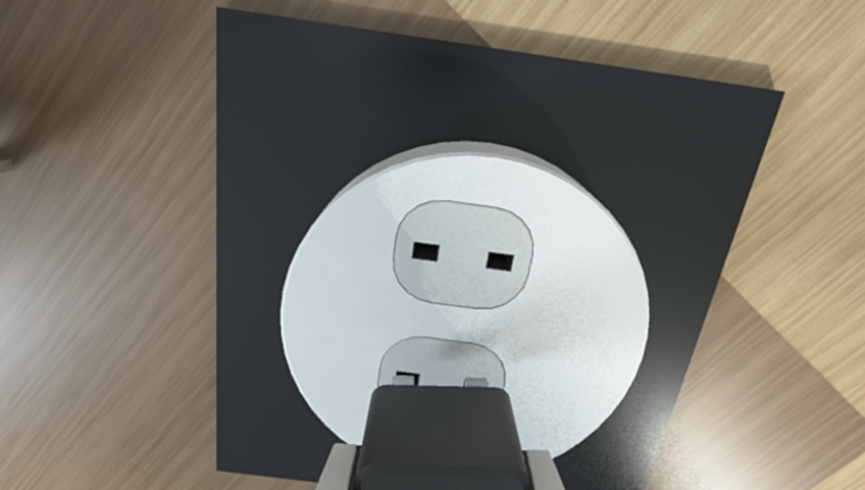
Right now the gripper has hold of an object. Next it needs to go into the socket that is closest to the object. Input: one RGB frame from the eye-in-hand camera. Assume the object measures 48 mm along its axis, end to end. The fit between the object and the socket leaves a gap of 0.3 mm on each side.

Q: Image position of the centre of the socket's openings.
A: (441, 383)
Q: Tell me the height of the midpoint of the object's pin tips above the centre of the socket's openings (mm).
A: 7
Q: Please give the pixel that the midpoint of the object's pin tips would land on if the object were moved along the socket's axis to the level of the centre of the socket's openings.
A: (439, 367)
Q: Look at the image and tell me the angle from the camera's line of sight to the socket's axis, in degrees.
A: 34
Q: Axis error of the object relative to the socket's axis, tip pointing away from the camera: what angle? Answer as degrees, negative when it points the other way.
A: 1
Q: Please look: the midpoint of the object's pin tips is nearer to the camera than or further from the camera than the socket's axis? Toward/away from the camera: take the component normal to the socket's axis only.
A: nearer
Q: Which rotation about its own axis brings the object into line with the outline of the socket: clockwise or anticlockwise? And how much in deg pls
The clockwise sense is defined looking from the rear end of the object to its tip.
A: 6 deg clockwise
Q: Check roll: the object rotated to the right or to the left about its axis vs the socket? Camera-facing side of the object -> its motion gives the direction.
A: left
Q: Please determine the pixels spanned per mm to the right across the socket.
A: 3.1
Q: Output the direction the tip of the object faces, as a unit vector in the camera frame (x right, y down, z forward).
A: [0.00, -0.32, 0.95]
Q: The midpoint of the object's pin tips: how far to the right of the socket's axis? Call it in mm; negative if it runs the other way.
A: -1
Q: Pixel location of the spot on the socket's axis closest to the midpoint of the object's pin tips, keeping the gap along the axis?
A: (441, 397)
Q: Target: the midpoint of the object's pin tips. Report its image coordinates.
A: (439, 381)
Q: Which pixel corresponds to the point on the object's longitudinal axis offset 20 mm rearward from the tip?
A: (440, 423)
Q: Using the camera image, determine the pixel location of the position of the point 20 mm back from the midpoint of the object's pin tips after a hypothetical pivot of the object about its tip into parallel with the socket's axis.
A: (439, 424)
